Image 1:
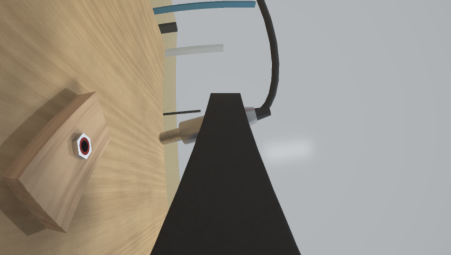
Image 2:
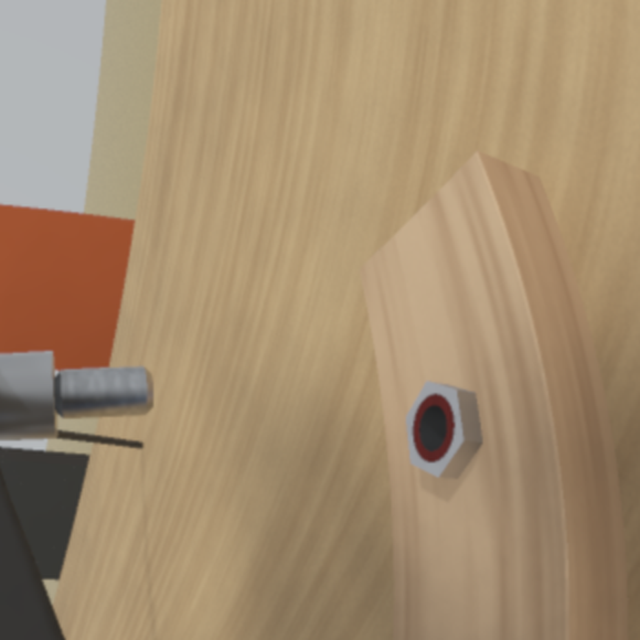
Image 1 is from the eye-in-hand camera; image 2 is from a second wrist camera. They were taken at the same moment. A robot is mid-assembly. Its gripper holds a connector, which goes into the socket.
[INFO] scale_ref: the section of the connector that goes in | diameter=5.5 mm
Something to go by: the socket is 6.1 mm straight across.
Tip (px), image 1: [160, 139]
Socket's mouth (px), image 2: [433, 428]
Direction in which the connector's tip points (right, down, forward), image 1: [-0.96, 0.25, 0.12]
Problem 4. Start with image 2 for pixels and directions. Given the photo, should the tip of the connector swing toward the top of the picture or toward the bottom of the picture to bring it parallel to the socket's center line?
Down
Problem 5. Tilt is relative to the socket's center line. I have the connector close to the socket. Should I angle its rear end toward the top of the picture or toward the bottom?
Top
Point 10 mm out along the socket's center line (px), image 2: [378, 421]
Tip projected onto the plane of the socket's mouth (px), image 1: [85, 144]
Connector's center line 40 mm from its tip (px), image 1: [251, 115]
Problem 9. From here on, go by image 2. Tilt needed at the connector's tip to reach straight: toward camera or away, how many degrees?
Away, 11°
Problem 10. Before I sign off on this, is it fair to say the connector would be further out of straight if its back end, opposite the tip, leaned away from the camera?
Yes
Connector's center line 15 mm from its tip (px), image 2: [19, 396]
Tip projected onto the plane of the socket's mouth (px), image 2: [431, 423]
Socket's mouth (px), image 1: [84, 146]
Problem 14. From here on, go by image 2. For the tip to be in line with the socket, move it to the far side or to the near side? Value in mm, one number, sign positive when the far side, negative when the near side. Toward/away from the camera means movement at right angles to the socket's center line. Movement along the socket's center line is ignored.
-0.5
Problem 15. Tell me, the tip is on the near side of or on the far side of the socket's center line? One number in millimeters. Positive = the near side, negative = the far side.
-0.5
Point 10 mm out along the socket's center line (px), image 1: [100, 145]
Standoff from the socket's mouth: 41.6 mm
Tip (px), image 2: [151, 390]
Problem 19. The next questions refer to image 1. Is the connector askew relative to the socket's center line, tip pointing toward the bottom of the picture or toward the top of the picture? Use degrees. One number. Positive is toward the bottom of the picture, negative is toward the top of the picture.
+9
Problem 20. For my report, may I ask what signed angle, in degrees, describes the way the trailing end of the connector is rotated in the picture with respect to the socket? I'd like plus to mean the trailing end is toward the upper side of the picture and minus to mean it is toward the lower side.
+9°
